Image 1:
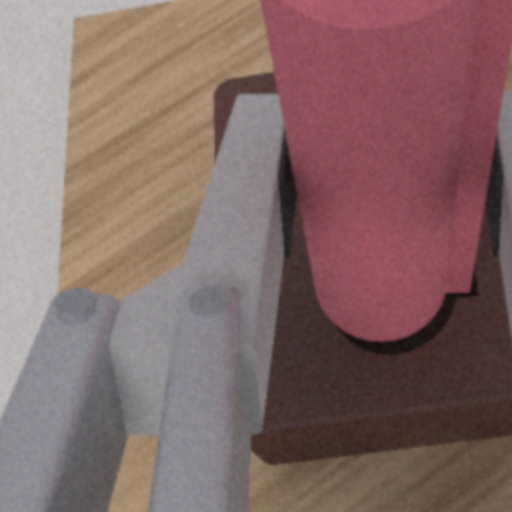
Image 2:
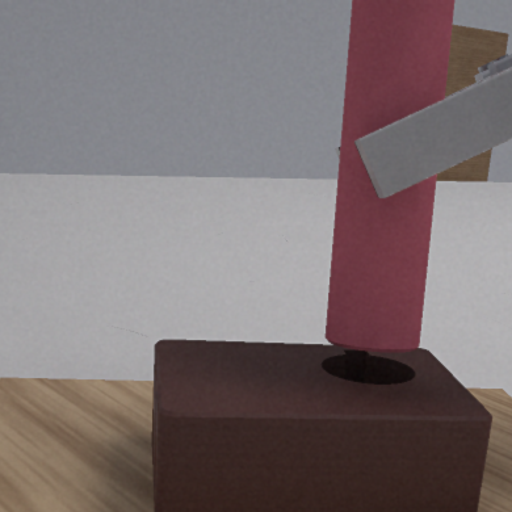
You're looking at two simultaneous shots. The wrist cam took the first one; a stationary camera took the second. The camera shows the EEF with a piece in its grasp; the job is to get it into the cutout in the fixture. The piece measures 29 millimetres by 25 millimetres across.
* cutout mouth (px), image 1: (391, 290)
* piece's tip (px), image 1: (380, 278)
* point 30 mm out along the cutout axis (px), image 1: (367, 229)
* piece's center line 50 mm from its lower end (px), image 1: (376, 157)
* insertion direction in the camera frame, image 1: [0.17, 0.48, 0.86]
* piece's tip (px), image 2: (371, 344)
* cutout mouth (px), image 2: (368, 368)
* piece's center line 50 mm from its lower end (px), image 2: (389, 149)
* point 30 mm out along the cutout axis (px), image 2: (380, 257)
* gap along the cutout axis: 7.0 mm
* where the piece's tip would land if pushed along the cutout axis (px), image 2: (369, 369)
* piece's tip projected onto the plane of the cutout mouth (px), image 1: (385, 291)
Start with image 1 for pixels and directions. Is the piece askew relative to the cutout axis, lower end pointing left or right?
left
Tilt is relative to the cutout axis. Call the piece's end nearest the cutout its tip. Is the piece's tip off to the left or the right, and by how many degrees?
The left, 7°
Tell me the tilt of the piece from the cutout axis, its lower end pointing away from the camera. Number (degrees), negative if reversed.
3
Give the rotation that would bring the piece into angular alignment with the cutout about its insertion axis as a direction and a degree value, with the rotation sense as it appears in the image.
anticlockwise 5 deg
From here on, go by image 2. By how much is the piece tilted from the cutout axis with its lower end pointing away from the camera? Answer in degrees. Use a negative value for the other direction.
-7
